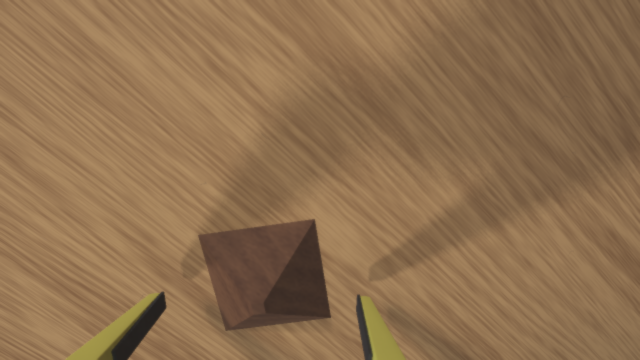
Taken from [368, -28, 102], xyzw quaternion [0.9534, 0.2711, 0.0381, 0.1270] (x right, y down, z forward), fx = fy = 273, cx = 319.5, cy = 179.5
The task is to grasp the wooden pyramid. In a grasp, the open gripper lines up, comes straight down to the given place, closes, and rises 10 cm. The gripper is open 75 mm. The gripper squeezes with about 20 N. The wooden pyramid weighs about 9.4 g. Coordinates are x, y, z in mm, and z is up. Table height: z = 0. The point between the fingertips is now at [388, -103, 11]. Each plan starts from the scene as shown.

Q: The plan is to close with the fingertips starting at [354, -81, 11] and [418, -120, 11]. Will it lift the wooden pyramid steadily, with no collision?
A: No

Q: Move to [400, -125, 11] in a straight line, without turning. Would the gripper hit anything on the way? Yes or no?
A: No
